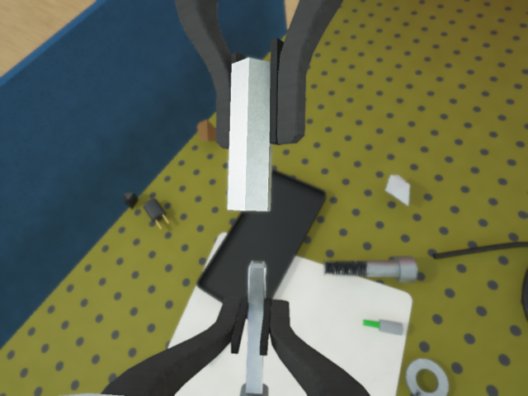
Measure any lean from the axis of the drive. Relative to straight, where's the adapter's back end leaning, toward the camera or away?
It's leaning away from the camera.

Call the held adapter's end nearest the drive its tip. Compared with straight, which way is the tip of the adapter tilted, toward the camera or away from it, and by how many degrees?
Toward the camera, 3°

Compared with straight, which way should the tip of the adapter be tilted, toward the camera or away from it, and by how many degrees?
Away from the camera, 3°

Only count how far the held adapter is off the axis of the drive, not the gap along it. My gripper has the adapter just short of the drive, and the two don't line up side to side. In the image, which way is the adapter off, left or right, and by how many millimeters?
Left, 3.1 mm

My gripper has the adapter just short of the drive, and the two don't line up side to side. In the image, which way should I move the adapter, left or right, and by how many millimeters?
Right, 3.1 mm

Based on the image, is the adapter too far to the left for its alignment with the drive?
Yes

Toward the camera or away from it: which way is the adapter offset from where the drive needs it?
Toward

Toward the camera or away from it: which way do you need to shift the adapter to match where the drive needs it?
Away

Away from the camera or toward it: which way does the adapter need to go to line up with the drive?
away
